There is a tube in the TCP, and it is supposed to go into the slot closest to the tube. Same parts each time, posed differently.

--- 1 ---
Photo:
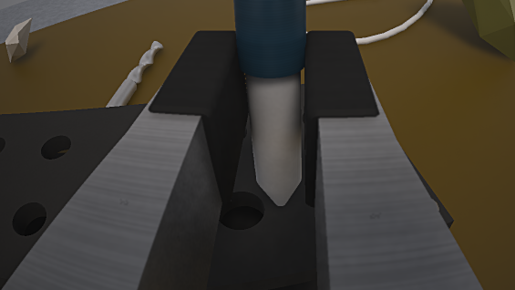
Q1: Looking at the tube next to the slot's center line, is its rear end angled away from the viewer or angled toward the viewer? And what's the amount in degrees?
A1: Away, 4°

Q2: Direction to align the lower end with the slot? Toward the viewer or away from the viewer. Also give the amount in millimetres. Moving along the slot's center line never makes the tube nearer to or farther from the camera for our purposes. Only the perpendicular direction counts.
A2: Away, 2.0 mm
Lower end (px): x=280, y=202
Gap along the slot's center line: 3.9 mm

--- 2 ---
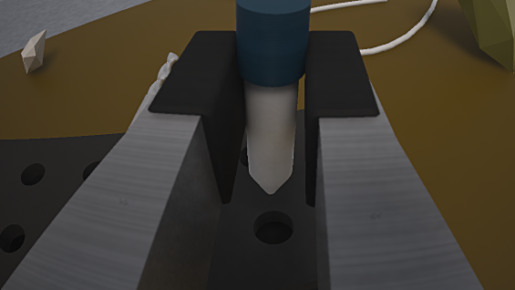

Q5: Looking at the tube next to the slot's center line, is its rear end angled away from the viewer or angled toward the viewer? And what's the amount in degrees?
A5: Toward, 1°

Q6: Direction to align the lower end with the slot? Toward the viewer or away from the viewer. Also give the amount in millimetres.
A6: Away, 1.5 mm
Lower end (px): x=270, y=190
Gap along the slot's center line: 20.3 mm

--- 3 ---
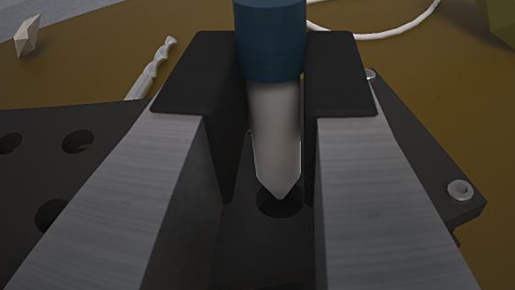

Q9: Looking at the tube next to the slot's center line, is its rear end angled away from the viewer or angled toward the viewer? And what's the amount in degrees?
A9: 0°

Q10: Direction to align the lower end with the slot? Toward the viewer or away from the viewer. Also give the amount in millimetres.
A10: 0.0 mm
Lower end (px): x=279, y=195
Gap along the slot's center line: 1.2 mm

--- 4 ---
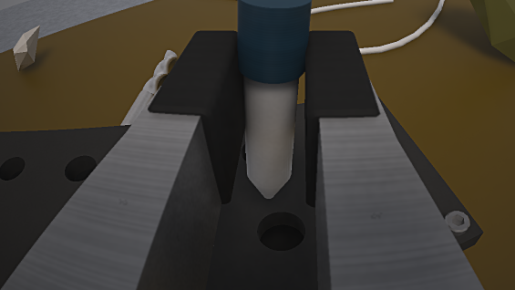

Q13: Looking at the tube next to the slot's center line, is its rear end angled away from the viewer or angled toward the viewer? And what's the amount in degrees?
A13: Toward, 1°

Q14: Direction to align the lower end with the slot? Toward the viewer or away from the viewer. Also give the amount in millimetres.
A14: Toward, 4.8 mm
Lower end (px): x=268, y=194
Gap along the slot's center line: 8.6 mm

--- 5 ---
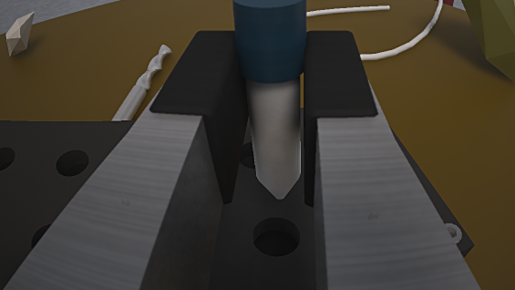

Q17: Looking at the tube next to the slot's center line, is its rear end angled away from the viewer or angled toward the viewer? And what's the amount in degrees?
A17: 0°

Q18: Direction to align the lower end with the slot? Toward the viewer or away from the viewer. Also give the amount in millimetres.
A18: Toward, 5.5 mm
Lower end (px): x=279, y=195
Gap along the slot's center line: 9.5 mm
